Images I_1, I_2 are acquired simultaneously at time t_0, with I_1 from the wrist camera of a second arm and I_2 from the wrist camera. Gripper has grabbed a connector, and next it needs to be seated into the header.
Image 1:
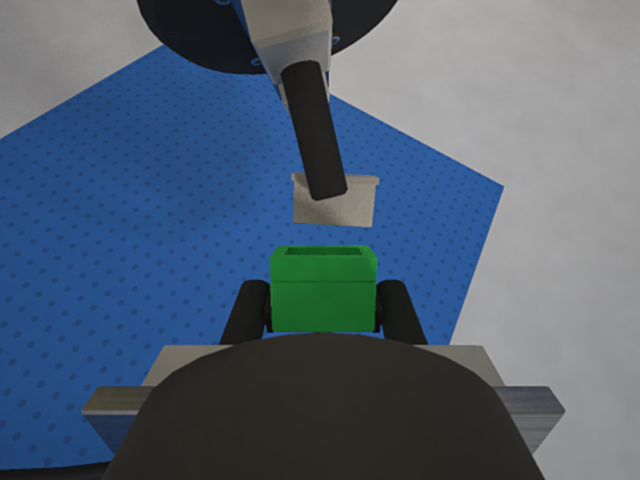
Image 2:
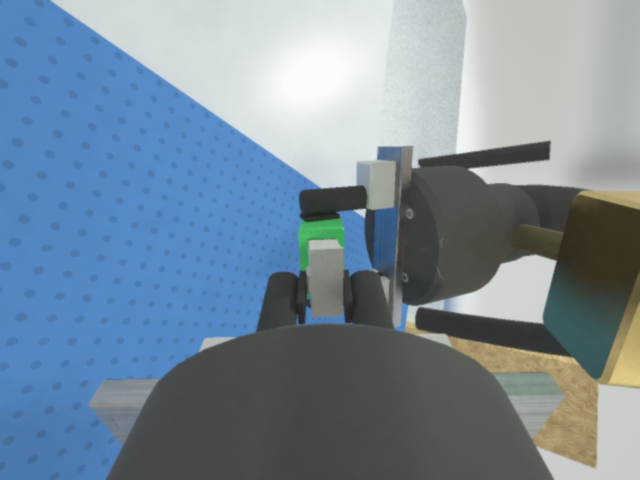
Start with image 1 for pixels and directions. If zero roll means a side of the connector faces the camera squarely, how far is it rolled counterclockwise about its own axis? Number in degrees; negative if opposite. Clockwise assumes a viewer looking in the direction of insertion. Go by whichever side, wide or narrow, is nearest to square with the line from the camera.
1

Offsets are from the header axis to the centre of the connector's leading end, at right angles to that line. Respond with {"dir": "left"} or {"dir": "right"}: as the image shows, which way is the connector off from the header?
{"dir": "right"}

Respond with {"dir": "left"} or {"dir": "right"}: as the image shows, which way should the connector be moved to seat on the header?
{"dir": "left"}

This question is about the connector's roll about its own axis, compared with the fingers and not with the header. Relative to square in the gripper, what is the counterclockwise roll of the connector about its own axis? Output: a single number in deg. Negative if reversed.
0

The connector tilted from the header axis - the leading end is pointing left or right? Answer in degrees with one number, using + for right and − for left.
-3

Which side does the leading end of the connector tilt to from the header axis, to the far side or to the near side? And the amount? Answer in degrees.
6 degrees to the far side

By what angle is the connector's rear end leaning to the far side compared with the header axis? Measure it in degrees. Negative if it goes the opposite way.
-6

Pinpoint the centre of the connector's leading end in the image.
(332, 221)

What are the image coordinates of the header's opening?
(323, 251)

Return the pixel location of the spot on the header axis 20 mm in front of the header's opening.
(323, 189)

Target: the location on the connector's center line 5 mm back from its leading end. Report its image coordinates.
(333, 206)

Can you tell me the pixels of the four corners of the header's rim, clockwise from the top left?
(288, 247), (358, 247), (363, 255), (283, 255)

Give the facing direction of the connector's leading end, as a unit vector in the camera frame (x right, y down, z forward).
[-0.05, 0.96, 0.29]

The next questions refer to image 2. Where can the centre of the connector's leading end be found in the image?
(322, 268)

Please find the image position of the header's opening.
(322, 265)

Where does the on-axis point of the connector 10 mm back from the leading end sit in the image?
(325, 278)

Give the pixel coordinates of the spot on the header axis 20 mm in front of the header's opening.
(322, 287)

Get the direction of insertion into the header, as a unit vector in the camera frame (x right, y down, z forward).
[0.00, -0.32, 0.95]

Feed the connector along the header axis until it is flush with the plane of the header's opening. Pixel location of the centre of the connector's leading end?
(322, 259)

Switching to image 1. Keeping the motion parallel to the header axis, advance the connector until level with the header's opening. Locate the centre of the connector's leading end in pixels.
(332, 251)

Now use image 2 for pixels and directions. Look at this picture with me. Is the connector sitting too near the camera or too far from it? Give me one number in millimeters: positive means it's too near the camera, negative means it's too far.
+2.9 mm

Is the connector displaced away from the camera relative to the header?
No
